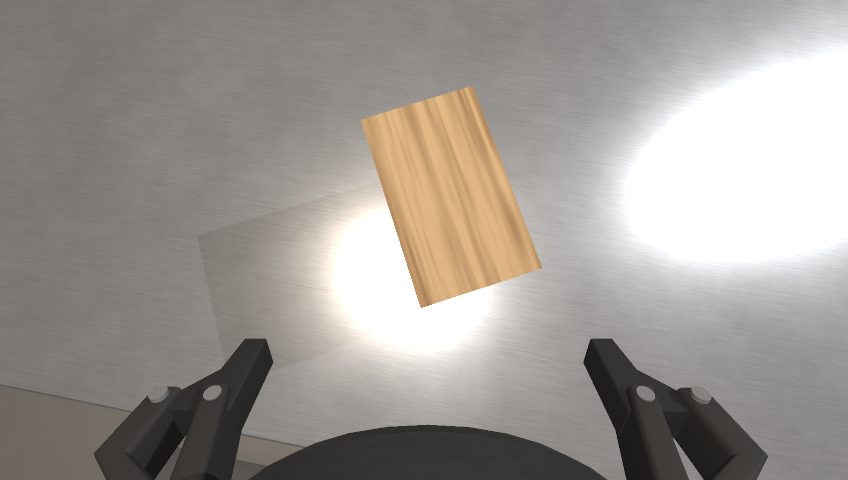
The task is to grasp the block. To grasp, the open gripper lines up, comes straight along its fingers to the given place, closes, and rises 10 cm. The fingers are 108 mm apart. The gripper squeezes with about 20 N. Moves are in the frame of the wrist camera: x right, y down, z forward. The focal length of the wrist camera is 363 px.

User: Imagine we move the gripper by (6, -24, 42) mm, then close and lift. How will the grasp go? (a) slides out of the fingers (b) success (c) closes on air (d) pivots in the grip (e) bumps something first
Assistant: b

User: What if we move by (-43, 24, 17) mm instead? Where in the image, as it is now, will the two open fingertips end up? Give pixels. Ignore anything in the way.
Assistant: (178, 400) and (456, 400)

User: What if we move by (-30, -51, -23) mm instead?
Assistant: (126, 194) and (515, 192)
